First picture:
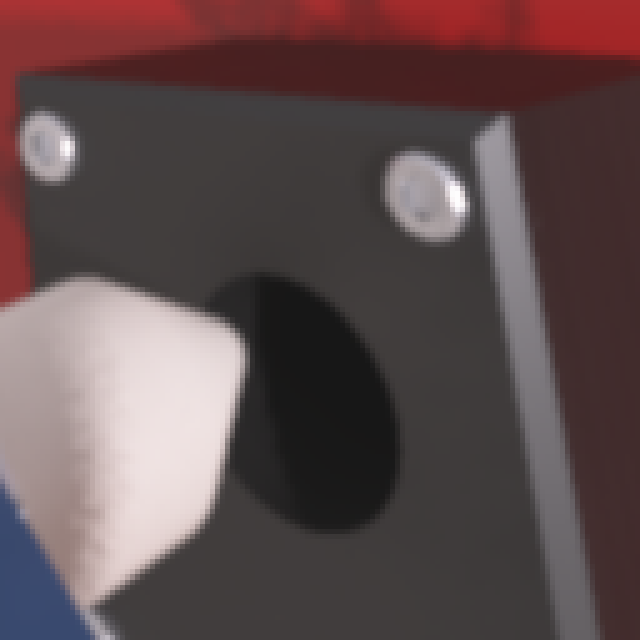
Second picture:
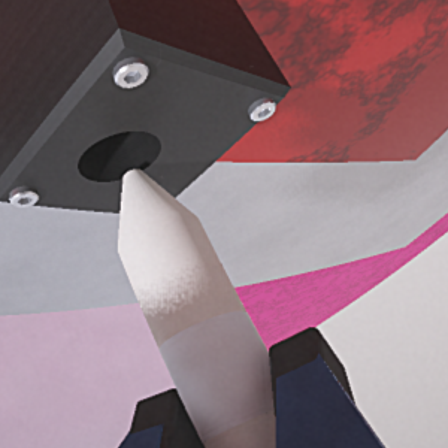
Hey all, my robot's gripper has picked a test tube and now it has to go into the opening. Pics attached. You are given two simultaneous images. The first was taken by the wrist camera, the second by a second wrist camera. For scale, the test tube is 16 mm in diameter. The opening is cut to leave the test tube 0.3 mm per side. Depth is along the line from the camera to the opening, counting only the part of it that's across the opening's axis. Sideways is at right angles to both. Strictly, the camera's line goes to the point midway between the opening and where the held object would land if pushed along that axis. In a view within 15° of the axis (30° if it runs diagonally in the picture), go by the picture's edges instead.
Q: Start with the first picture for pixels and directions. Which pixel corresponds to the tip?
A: (219, 349)
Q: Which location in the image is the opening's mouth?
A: (290, 399)
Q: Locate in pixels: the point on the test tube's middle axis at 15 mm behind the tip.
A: (108, 411)
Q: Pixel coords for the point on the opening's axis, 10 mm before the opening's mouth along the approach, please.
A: (218, 435)
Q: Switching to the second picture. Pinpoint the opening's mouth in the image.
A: (120, 158)
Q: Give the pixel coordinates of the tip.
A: (133, 175)
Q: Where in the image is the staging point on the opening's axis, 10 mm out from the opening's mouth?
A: (136, 202)
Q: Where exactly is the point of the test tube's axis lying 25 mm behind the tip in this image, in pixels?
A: (182, 286)
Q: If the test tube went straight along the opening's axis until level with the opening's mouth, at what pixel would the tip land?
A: (130, 168)
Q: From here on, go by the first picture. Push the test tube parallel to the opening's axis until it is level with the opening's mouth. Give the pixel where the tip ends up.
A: (231, 344)
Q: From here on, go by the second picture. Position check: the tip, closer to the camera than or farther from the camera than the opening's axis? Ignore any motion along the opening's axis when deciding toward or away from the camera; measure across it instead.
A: farther
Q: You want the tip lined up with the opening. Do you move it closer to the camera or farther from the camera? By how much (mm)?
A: 5.2 mm closer
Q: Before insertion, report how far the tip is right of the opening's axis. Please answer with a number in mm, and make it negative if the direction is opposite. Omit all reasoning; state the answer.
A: 1.2
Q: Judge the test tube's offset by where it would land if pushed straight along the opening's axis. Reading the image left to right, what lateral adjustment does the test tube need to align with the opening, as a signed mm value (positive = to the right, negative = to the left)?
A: -1.2 mm
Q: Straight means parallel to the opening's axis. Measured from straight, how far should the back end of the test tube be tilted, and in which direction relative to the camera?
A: 3°, away from the camera
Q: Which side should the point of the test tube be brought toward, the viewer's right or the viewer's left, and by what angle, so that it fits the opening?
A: The viewer's right, 2°
